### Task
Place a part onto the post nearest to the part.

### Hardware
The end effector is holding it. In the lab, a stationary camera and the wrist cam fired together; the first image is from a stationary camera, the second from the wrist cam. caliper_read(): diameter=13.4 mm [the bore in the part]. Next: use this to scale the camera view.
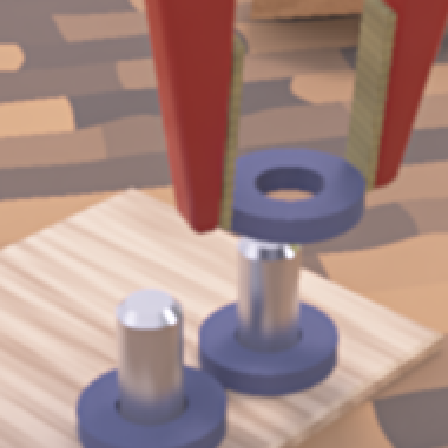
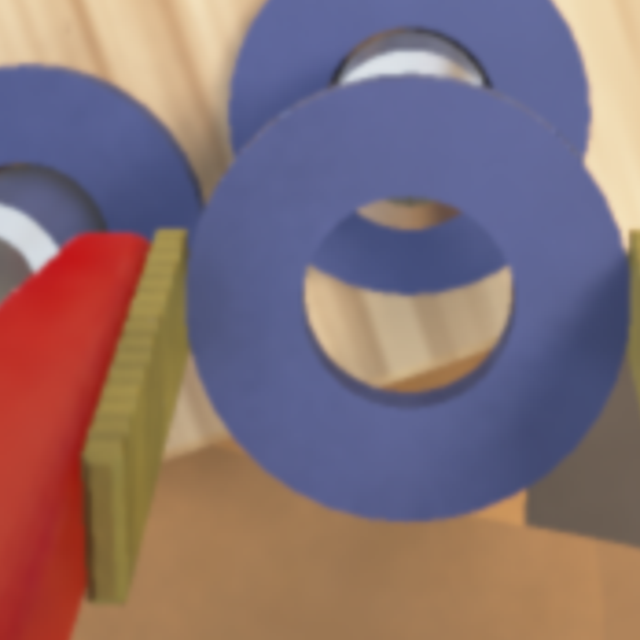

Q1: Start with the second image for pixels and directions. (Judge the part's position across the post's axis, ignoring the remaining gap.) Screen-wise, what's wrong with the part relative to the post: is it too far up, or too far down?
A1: It's too far down on the screen.

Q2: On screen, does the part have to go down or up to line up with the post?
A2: Up
